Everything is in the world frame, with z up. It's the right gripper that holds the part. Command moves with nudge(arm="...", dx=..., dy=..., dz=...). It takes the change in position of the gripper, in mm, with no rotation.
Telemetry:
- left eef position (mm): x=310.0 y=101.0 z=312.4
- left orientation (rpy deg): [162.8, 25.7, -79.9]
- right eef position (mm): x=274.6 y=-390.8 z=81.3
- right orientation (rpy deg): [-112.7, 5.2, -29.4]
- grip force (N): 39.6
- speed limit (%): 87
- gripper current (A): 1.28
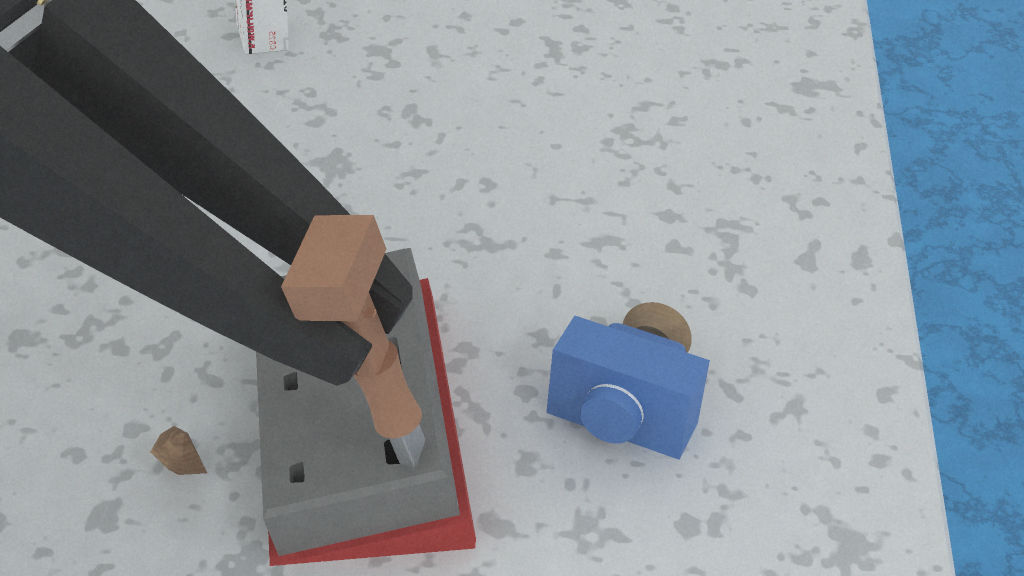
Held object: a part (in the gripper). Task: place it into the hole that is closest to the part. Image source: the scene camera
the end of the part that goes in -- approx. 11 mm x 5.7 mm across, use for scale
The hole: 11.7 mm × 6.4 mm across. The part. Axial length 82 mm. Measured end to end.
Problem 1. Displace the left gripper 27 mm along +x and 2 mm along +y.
nudge(arm="left", dx=27.0, dy=2.0, dz=0.0)
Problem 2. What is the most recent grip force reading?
39.6 N
